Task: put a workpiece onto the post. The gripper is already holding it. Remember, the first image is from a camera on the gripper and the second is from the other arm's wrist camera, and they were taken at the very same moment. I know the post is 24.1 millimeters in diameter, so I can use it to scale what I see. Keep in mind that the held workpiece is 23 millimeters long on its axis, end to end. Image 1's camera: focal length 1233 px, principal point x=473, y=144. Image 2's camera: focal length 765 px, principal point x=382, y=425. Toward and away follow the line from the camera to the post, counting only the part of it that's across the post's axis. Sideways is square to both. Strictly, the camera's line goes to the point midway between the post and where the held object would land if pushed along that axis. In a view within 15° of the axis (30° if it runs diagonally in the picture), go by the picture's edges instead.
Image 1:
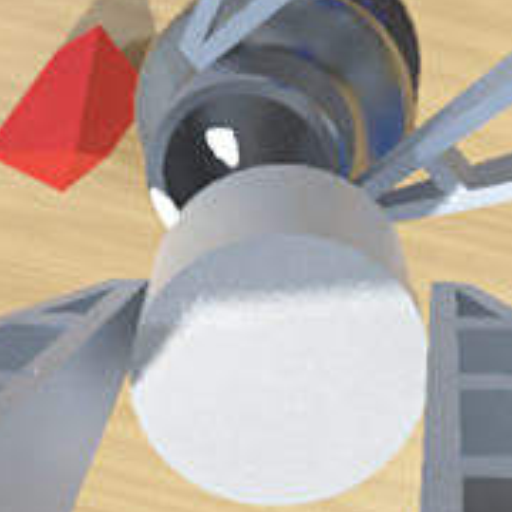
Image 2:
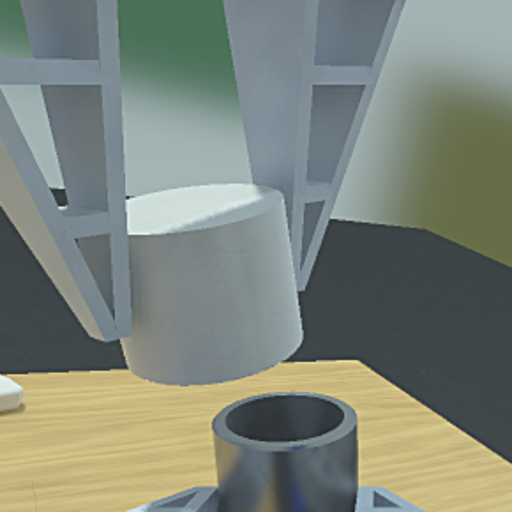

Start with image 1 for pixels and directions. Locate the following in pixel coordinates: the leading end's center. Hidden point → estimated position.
x=282, y=284
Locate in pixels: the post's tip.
x=245, y=173
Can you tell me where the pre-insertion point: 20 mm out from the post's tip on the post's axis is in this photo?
x=215, y=231
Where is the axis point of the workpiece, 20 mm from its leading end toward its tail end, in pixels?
x=282, y=361
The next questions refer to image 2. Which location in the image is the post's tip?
x=285, y=416
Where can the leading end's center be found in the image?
x=216, y=347
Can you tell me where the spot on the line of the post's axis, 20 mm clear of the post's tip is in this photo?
x=278, y=298
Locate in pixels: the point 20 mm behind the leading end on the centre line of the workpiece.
x=191, y=224
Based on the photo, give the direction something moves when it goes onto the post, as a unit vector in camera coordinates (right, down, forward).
[0.00, 0.91, 0.41]
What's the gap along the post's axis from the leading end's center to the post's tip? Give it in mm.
11.6 mm
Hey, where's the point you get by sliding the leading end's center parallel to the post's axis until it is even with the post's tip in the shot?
x=222, y=413
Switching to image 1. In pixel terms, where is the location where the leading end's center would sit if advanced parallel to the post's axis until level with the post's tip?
x=294, y=247
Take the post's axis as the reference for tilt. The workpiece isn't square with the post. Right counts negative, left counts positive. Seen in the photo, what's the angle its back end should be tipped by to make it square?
7°
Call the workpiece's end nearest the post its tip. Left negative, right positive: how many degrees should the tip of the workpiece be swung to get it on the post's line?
7°
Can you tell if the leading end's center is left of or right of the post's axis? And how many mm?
Right, 8.8 mm
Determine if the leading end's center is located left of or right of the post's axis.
Right
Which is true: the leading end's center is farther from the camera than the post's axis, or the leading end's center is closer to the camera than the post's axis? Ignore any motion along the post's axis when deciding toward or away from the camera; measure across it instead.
Farther
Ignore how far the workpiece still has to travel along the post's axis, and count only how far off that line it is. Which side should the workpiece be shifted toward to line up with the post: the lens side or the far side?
the lens side
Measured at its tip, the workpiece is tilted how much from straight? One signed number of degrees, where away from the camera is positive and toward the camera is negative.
+3°
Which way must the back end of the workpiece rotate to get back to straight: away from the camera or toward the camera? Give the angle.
Away from the camera, 3°
